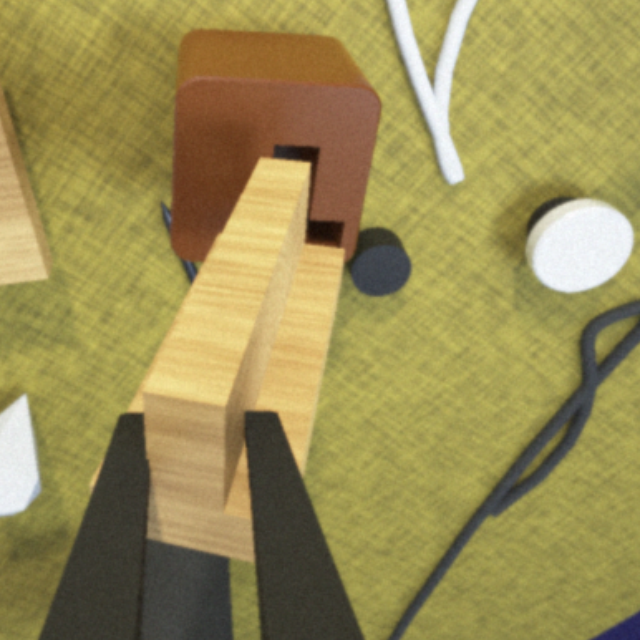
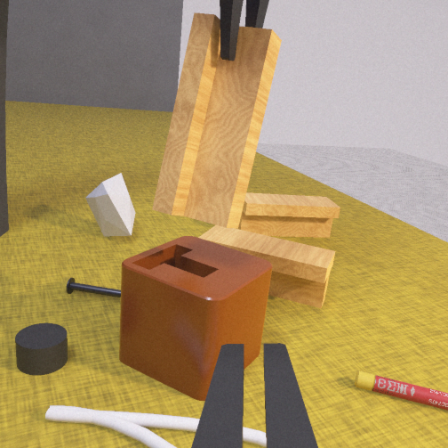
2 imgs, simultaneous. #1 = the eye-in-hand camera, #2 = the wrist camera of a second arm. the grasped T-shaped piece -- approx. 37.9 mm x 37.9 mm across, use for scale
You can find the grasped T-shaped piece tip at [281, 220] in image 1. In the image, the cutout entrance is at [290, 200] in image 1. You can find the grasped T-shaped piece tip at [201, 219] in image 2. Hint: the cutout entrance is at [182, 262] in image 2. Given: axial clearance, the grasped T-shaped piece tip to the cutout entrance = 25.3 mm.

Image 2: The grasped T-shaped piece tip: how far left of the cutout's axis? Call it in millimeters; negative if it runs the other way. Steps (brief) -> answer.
Tip at [201, 219], cutout at [182, 262]
Gap along the axis ≈ 25.3 mm
Pushed straight in, it lands at [197, 262]
Its miss has a component of 15.2 px right
Scale that way ≈ 1.83 px/mm
Offset = 15.2 / 1.83 = 8.3 mm
Answer: -8.3
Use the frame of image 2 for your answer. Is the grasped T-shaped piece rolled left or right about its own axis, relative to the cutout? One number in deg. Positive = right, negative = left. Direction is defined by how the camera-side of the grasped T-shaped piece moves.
+3
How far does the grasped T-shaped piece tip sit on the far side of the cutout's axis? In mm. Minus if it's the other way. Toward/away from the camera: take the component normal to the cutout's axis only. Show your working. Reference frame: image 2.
Image 2: tip at [201, 219], cutout at [182, 262]
Image 1: tip at [281, 220], cutout at [290, 200]
Let g be the gap along the axis, d the offset away from image 2's camera, and s the offset to the right in image 2
s ≈ 8.3 mm
In image 2 it looks 23.8 mm out along the axis: 0.91 g + 0.41 d - 0.01 s = 23.8
In image 1 it looks -3.8 mm across the axis (right is positive): -0.97 d - 0.25 s = -3.8
Solving: g = 25.4 mm, d = 1.8 mm
Answer: +1.8
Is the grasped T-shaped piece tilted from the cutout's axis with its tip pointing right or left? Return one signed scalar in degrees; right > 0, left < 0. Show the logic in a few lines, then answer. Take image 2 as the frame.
Tip at [201, 219]
50 mm back along its center line: [222, 127]
If it were straight, that would be at [209, 125]
The difference has a component of 13.2 px right
At about 1.96 px/mm, that's 13.2 / 1.96 = 6.7 mm
Its tail end leans asin(6.7 / 50) = 8° that way, so its tip points left
Answer: -8
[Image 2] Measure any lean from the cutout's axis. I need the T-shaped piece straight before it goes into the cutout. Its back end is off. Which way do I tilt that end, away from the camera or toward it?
Toward the camera.
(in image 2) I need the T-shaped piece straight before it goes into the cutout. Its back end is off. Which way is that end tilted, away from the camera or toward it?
Away from the camera.
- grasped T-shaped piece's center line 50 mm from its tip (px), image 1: [245, 317]
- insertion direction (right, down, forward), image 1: [-0.02, -0.52, 0.86]
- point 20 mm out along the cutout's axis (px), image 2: [185, 228]
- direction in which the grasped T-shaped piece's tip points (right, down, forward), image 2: [-0.23, 0.97, 0.10]
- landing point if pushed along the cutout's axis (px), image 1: [273, 183]
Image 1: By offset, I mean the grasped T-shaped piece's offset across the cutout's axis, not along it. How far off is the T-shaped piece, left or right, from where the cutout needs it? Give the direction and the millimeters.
3.9 mm left
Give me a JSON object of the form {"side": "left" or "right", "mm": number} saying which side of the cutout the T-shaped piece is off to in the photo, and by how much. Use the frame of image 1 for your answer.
{"side": "left", "mm": 3.9}
